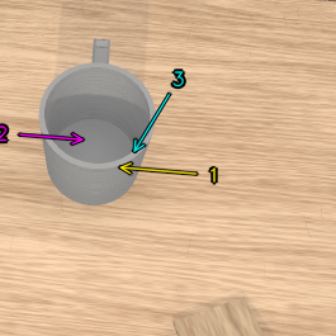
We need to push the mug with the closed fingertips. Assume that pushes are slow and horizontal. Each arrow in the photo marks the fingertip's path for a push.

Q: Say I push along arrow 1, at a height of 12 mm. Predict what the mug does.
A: It slides, and turns clockwise by about 25° (seen from above).
